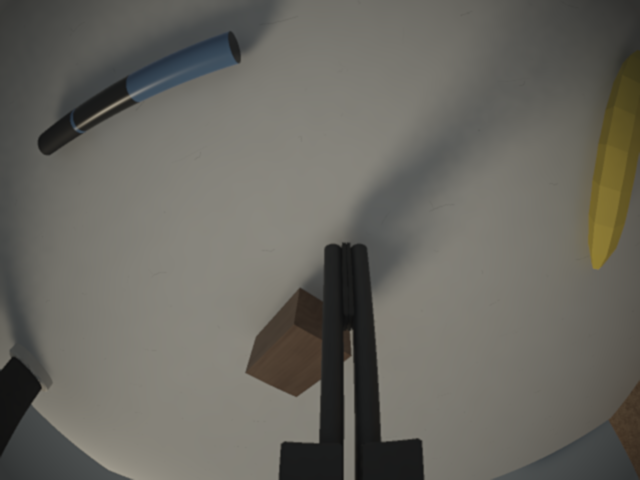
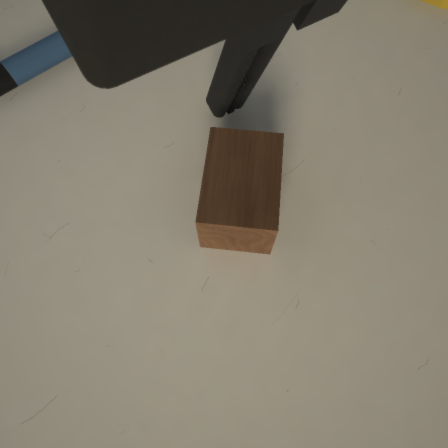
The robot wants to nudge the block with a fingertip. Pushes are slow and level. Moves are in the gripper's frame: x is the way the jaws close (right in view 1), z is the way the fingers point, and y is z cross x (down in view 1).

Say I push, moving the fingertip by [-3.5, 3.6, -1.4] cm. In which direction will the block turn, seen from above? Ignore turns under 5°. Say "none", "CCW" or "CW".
CCW

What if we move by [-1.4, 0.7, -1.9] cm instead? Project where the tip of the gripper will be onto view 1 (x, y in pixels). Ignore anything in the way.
[314, 293]

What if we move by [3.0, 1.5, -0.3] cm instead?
[401, 274]
